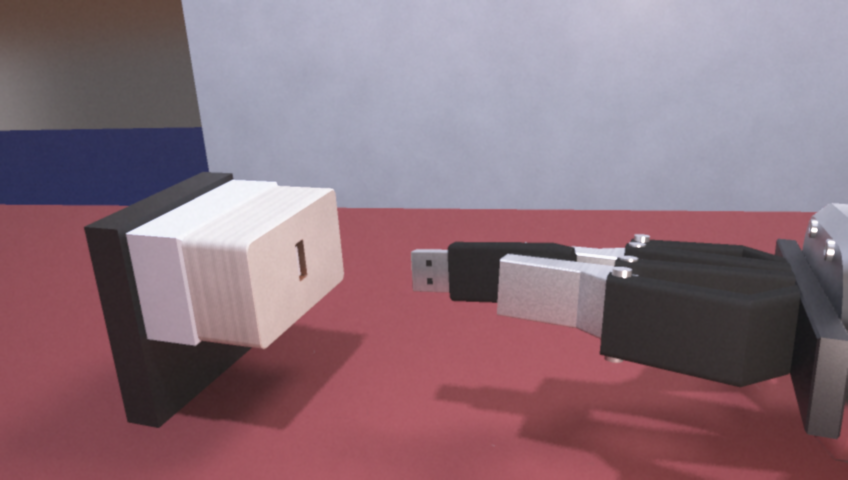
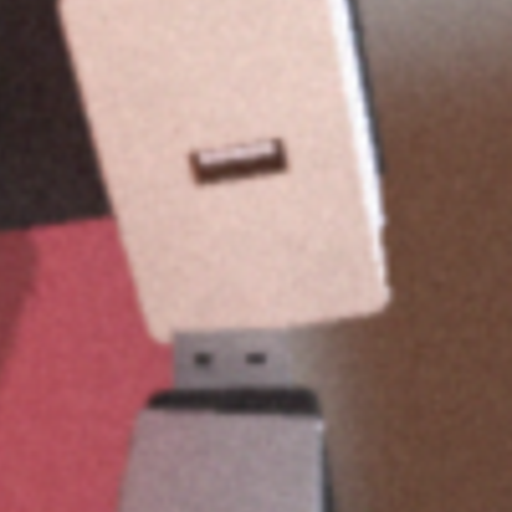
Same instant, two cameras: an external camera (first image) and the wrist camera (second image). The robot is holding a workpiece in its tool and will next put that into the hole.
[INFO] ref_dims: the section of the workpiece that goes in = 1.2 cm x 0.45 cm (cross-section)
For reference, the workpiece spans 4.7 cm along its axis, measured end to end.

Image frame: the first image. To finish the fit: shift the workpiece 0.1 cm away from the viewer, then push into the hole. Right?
No. That move goes the wrong way. Tilt the workpiece's rear end 3° toward the bottom of the picture, pivoting on its tip. Turn it 11° anticlockwise, as seen from its rear end. Shift the workpiece 0.1 cm toward the viewer. Then slide it straight in.
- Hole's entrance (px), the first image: (301, 260)
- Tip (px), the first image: (414, 270)
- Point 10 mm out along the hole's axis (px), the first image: (329, 262)
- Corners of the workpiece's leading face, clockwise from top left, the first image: (410, 251), (416, 249), (418, 288), (412, 291)
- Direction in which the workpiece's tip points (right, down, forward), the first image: [-0.92, -0.01, 0.38]
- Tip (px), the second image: (228, 344)
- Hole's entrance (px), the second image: (238, 162)
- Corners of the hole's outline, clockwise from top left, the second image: (185, 152), (282, 137), (290, 172), (194, 187)
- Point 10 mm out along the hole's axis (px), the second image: (236, 202)
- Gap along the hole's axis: 3.8 cm
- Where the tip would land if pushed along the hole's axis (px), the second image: (235, 170)
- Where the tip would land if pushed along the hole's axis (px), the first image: (303, 260)
